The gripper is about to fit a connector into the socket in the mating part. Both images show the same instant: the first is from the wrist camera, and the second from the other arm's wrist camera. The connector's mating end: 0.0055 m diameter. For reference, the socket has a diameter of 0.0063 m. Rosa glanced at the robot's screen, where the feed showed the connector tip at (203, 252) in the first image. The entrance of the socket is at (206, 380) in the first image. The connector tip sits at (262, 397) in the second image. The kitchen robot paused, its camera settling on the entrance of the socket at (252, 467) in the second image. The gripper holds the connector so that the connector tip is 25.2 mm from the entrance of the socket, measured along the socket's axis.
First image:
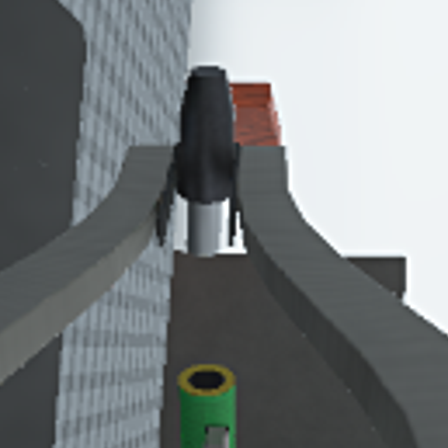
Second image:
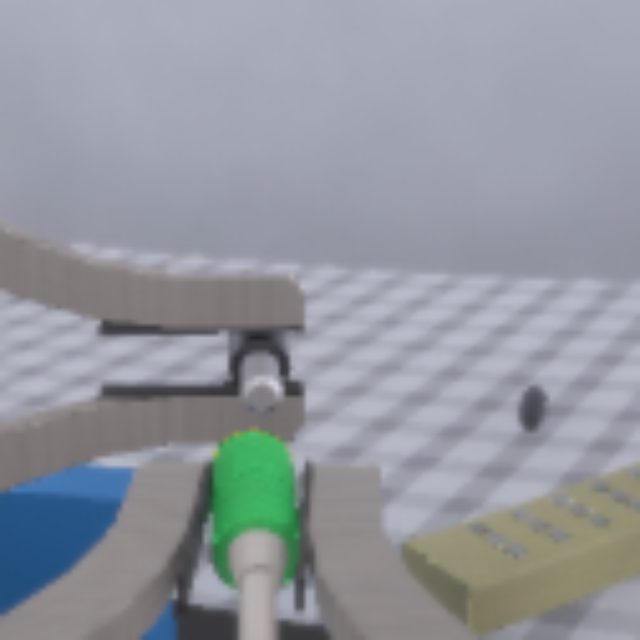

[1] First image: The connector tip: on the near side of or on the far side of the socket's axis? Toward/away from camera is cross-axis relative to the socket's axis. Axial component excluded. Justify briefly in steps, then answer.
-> The first image: tip at (203, 252), socket at (206, 380)
The second image: tip at (262, 397), socket at (252, 467)
Let g be the gap along the axis, d the offset away from the first image's camera, and s the offset to the right in the first image
s ≈ -0.1 mm
In the first image it looks 21.4 mm out along the axis: 0.81 g + 0.59 d = 21.4
In the second image it looks 1.9 mm across the axis (right is positive): 0.99 d + 0.12 s = 1.9
Solving: g = 25.0 mm, d = 1.9 mm
So: far side

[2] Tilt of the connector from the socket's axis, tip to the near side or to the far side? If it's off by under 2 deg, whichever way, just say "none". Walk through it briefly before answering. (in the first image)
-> If it were straight, the connector would be seen about 61° from end-on
It's seen about 61° from end-on
Its back end leans 61 - 61 = 0°
So: none

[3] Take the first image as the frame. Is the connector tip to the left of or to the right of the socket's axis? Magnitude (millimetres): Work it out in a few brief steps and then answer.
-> Tip at (203, 252), socket at (206, 380)
Gap along the axis ≈ 25.2 mm
Pushed straight in, it lands at (205, 373)
Its miss has a component of 0.8 px left
Scale that way ≈ 5.95 px/mm
Offset = 0.8 / 5.95 = 0.1 mm
So: left, 0.1 mm
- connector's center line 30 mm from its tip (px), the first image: (208, 81)
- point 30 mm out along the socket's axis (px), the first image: (203, 231)
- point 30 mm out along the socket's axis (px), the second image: (247, 384)
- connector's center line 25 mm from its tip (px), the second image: (257, 335)
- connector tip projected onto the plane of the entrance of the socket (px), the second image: (268, 469)
